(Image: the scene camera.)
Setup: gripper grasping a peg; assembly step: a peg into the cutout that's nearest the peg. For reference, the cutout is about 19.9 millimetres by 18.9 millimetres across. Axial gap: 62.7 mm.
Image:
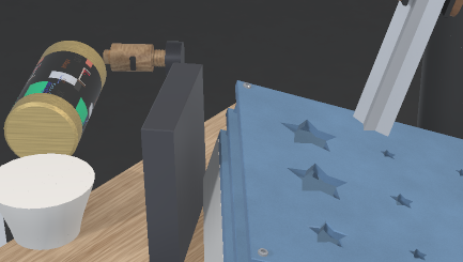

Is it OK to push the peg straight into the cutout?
Yes. It's lined up and straight, so slide it straight in.
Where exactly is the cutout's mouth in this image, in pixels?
(328, 234)
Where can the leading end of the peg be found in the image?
(373, 124)
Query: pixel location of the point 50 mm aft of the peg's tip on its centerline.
(412, 29)
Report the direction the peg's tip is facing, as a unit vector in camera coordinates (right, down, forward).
[-0.35, 0.84, 0.42]
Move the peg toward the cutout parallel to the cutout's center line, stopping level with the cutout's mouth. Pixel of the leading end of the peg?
(328, 234)
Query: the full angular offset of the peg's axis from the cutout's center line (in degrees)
0°
